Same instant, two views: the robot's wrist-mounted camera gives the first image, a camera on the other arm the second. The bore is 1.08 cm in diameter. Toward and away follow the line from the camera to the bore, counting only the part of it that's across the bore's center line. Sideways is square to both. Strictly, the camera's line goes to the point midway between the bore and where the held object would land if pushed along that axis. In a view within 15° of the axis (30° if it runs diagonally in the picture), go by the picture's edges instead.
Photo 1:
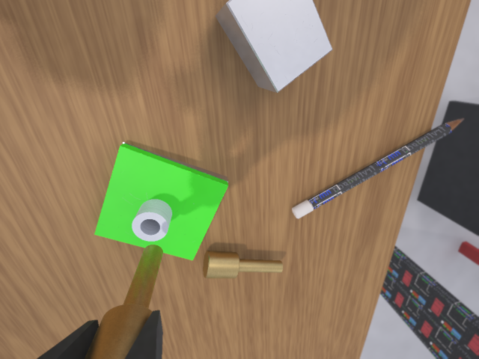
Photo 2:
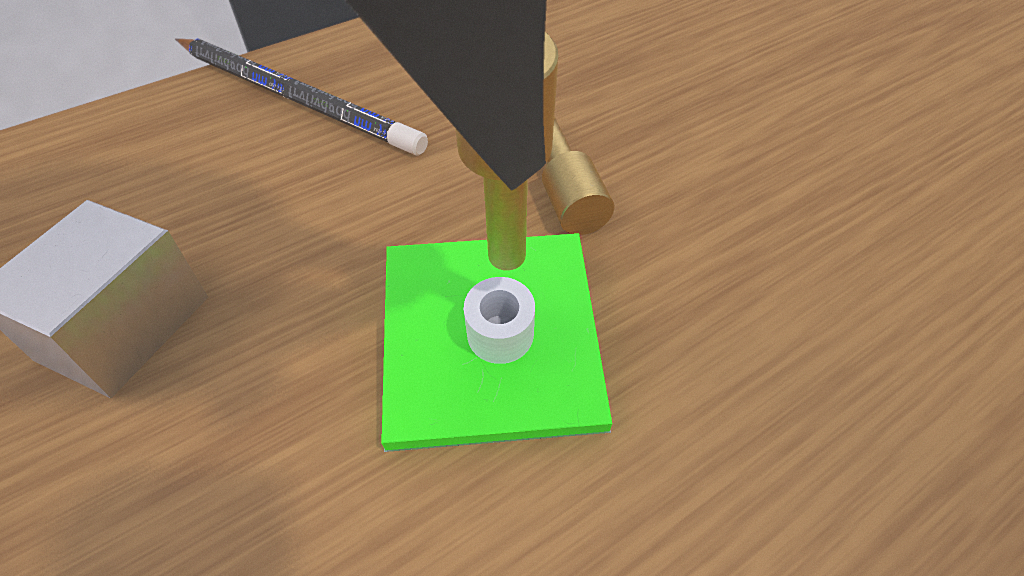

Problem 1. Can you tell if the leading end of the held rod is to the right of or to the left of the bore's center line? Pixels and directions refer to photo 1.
right
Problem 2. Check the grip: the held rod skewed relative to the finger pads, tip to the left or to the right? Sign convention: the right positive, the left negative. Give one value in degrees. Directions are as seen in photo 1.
0
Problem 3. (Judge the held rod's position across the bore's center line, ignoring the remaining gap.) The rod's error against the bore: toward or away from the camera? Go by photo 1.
Away
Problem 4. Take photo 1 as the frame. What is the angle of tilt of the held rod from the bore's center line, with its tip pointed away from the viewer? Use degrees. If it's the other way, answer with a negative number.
0
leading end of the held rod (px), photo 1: (153, 252)
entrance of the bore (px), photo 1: (150, 227)
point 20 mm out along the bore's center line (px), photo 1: (141, 250)
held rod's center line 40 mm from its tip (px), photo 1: (130, 324)
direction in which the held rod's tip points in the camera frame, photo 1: [-0.13, -0.40, 0.91]
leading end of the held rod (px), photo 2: (507, 254)
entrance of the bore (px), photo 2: (499, 306)
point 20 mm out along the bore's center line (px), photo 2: (497, 265)
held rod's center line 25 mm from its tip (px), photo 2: (505, 190)
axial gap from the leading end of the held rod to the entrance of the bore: 1.6 cm
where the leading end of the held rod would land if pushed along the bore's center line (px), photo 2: (507, 287)
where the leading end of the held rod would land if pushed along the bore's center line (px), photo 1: (159, 233)
